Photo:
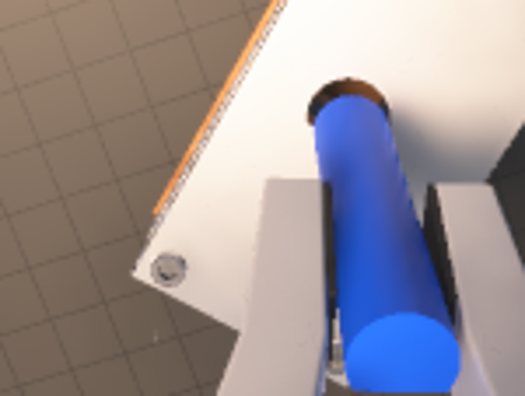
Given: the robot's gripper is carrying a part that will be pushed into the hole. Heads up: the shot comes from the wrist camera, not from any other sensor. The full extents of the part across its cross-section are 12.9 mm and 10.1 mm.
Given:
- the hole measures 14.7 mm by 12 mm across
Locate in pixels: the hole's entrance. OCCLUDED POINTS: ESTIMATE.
(348, 117)
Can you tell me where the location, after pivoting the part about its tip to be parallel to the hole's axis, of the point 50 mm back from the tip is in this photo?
(350, 271)
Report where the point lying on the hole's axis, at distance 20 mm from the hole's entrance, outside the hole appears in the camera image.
(347, 161)
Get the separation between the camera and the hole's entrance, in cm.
17.9 cm
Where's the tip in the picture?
(350, 130)
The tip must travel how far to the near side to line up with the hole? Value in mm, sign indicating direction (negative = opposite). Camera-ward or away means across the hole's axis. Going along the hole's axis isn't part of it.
0.9
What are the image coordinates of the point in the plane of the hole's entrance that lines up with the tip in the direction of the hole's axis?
(350, 122)
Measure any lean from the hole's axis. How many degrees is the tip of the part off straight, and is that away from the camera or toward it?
2.8°, toward the camera
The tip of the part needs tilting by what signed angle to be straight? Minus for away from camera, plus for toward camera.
-2.8°
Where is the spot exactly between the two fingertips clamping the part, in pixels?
(375, 217)
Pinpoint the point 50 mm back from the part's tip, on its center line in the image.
(386, 289)
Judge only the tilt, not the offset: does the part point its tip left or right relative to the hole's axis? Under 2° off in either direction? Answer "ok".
Left
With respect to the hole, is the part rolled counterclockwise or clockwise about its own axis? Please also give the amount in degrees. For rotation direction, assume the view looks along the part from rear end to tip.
Counterclockwise, 27.0°
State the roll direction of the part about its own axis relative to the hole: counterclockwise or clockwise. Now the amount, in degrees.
Counterclockwise, 27.0°
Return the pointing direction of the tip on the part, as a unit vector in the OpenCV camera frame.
[-0.03, -0.31, 0.95]
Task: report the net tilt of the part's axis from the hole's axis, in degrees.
5.9°
